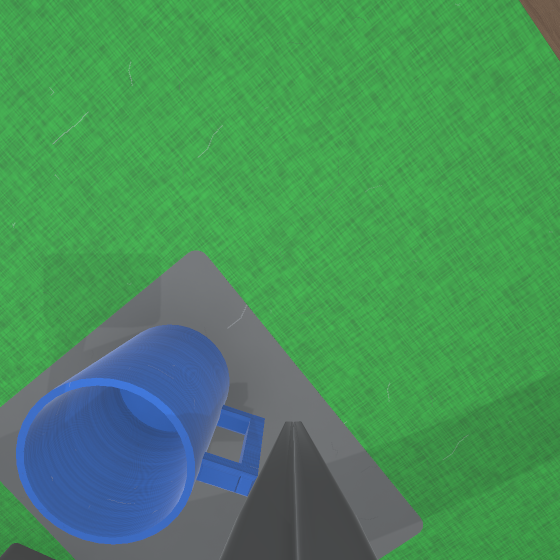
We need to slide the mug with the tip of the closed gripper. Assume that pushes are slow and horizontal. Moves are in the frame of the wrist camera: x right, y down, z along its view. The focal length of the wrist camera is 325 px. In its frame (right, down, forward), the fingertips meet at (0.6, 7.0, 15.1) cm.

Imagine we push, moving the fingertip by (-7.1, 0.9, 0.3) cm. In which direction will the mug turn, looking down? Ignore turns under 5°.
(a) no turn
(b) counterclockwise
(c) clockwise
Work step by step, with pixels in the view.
The push goes from (293, 431) to (144, 447).
In the view, it goes mostly left.
The center of mass is at (161, 409). Projected to the push's height, it's at (130, 451).
The push's line passes through the center of mass.
Pushing left, through the center of mass, slides it with almost no turn.
Answer: a

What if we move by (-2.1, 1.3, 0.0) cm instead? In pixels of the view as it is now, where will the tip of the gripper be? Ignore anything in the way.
(248, 458)

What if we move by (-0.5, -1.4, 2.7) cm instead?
(282, 381)

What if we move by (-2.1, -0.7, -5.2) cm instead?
(230, 488)

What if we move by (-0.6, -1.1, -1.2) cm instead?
(279, 418)

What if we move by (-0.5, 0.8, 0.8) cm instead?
(283, 439)

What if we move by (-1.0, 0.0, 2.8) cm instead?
(274, 407)

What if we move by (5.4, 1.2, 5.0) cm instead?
(377, 413)
